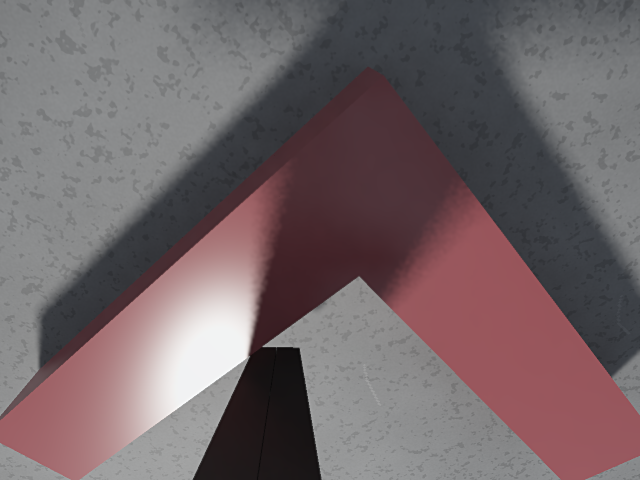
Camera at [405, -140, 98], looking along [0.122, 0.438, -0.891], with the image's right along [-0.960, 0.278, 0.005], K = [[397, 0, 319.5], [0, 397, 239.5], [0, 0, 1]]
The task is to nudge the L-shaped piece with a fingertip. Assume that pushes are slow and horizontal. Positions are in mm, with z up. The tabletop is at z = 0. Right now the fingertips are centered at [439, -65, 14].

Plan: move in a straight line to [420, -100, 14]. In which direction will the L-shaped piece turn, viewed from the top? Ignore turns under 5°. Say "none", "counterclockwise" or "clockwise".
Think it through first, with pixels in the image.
The push goes from [278, 363] to [306, 238].
In the image, it goes mostly up.
The center of mass is at [336, 319]. Projected to the push's height, it's at [337, 325].
The push's line passes left of the center of mass.
Pushing up, left of the center of mass, turns it clockwise.
Answer: clockwise
